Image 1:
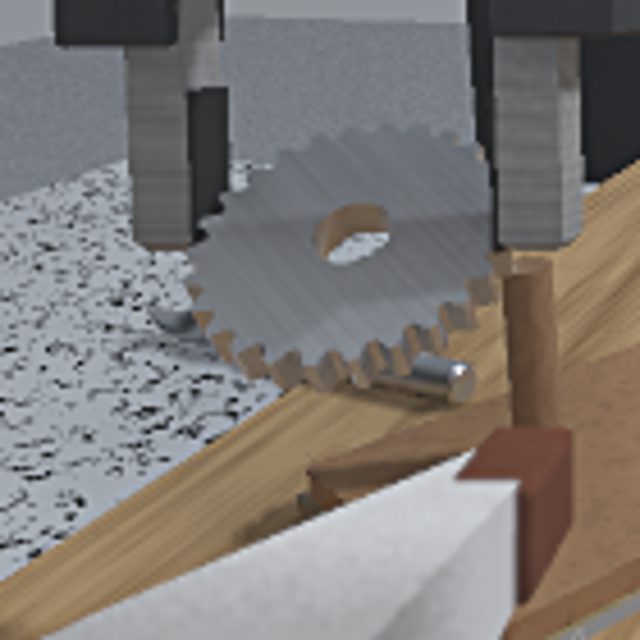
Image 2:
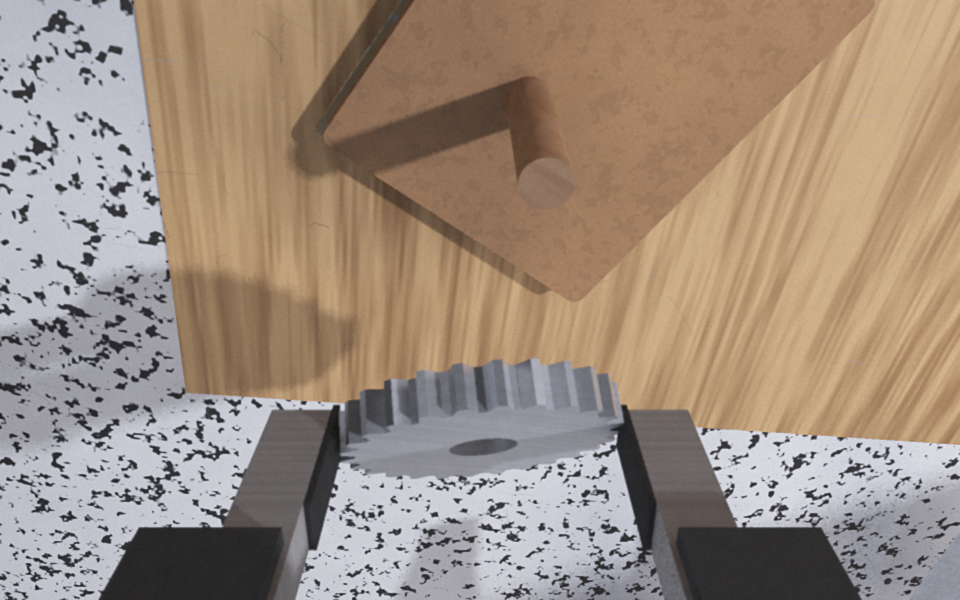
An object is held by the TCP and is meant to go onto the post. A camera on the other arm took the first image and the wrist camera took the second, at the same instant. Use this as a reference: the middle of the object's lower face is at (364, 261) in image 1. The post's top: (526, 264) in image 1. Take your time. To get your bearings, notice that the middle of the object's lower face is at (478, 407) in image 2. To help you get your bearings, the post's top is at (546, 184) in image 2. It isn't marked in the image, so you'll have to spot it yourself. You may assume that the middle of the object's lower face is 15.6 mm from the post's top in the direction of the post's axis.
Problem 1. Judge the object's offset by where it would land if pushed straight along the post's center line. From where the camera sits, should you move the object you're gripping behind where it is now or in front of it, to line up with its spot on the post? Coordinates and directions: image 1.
Behind
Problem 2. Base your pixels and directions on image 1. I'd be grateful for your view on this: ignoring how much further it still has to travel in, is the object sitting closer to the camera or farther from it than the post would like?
closer
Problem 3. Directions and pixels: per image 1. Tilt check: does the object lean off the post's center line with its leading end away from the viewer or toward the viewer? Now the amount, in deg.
30.2 deg away
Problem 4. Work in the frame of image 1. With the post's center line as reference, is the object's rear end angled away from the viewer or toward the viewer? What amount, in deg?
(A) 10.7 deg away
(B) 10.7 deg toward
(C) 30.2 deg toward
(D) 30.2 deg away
C
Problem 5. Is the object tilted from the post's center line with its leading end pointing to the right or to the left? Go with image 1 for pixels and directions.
right
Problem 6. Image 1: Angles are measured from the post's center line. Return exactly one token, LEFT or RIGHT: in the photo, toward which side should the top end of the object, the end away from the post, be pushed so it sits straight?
RIGHT
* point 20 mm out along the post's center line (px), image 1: (520, 174)
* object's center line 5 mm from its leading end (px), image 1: (357, 243)
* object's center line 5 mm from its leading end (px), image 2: (481, 431)
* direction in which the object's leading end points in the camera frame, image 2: [-0.11, -0.91, 0.40]
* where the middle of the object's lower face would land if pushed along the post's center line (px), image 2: (477, 358)
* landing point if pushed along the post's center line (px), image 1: (371, 342)
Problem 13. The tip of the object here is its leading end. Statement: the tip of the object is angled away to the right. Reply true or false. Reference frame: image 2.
false
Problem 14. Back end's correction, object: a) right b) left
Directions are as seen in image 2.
b
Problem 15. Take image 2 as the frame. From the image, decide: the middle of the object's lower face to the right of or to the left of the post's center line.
left
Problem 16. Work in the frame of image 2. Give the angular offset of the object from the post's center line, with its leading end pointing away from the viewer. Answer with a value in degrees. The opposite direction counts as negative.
-31.2
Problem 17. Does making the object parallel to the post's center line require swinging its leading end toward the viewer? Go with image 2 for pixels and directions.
no
